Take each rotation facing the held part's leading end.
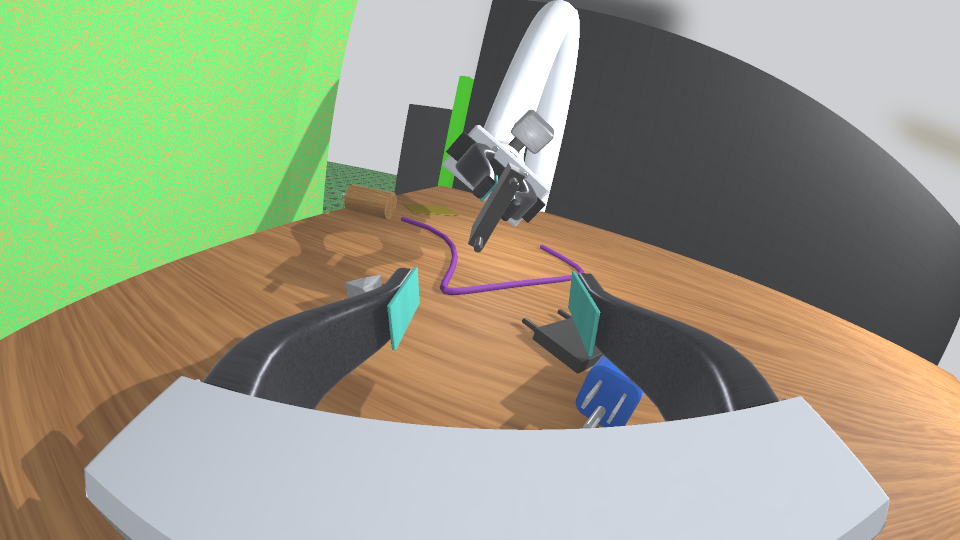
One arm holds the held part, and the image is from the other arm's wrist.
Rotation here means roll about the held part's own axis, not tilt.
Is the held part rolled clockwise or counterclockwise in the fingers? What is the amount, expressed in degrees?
13 degrees counterclockwise
